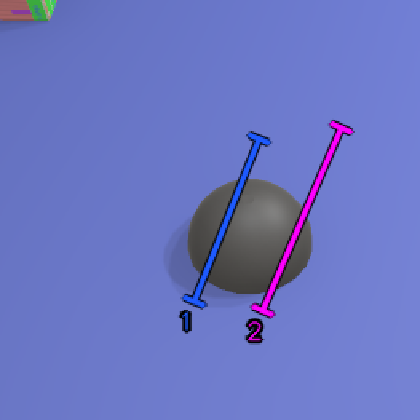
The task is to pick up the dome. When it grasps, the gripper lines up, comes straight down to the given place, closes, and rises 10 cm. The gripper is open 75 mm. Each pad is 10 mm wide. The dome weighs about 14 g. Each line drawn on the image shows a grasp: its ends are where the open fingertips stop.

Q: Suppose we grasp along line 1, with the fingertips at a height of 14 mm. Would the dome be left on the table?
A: Yes
